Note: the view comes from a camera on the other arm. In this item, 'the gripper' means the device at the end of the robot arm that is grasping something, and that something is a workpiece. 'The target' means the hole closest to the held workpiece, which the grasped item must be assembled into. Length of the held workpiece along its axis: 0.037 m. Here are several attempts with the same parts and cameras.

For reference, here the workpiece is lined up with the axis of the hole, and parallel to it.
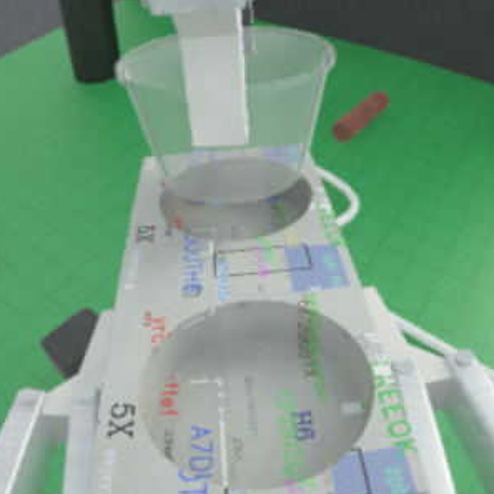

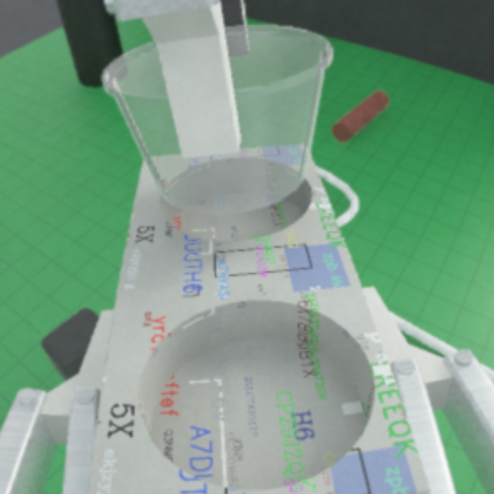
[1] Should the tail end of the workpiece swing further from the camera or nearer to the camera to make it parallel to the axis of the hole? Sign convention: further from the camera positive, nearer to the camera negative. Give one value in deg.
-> 0
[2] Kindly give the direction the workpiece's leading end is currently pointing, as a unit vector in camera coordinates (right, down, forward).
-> [0.10, 0.83, 0.54]

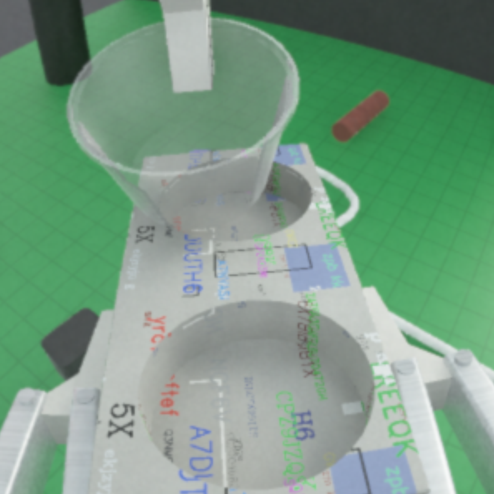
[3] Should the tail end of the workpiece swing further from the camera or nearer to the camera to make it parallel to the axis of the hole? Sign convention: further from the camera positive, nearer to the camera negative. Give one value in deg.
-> 22
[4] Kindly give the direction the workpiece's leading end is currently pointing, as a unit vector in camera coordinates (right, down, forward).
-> [0.05, 0.58, 0.81]

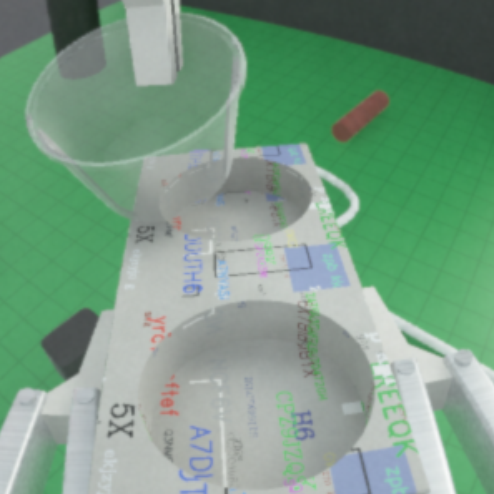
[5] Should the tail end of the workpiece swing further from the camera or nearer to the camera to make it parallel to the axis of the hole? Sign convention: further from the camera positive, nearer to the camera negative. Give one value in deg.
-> 21
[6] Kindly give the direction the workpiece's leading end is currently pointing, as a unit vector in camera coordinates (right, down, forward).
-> [0.12, 0.58, 0.80]
